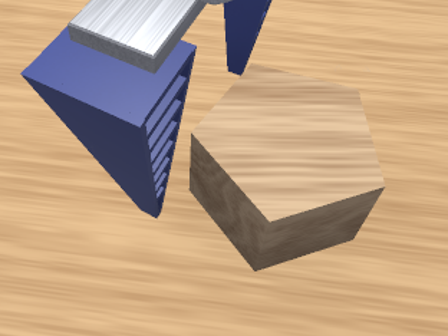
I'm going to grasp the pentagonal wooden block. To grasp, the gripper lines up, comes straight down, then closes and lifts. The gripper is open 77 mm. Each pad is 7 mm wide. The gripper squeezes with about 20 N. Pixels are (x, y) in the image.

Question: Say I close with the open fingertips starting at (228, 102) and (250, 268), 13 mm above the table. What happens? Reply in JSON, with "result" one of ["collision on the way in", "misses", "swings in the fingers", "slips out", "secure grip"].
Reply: {"result": "secure grip"}
